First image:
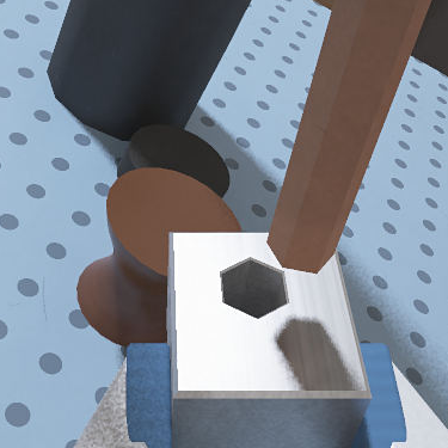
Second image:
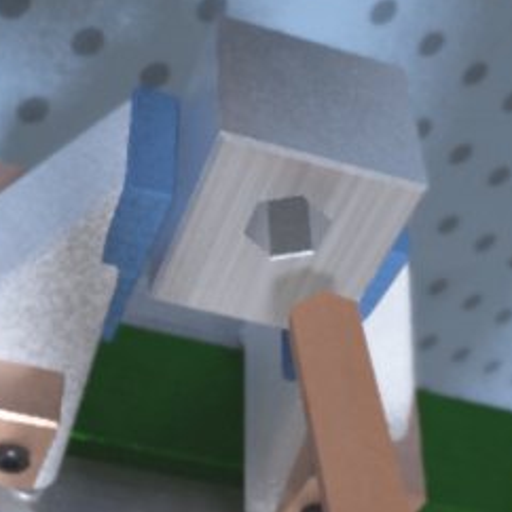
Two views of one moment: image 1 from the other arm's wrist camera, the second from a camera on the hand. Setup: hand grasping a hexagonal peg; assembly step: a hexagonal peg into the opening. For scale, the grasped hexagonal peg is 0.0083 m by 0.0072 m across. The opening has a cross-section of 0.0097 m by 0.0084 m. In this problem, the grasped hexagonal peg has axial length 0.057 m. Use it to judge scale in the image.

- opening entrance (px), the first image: (253, 286)
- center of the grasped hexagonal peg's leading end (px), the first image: (299, 248)
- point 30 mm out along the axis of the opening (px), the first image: (282, 119)
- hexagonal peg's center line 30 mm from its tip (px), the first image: (369, 40)
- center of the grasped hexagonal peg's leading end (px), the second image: (322, 318)
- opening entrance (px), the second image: (286, 228)
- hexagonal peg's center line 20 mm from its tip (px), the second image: (355, 464)
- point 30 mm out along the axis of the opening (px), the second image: (302, 439)
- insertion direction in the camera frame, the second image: [-0.02, -0.73, 0.68]
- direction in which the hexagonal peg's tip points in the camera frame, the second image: [-0.10, -0.72, 0.68]
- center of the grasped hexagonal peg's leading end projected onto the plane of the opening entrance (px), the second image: (315, 249)
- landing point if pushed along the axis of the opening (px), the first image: (288, 299)
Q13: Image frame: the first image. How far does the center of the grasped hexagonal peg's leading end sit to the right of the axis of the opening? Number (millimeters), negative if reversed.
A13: 4.7
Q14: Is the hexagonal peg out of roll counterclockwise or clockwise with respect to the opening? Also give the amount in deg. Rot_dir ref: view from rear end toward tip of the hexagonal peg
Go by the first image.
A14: counterclockwise, 20°
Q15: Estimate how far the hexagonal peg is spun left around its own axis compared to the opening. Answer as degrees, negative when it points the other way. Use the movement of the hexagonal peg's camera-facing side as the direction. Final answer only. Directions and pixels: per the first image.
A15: -20
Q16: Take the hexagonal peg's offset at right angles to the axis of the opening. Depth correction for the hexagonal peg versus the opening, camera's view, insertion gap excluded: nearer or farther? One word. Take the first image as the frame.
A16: farther
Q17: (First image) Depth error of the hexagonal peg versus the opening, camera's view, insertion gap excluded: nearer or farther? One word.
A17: nearer
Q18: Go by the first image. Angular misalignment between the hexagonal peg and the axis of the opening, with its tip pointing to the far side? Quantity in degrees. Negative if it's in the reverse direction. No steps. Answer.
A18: -3
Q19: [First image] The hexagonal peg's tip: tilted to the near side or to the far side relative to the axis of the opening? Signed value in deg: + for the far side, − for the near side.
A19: -3
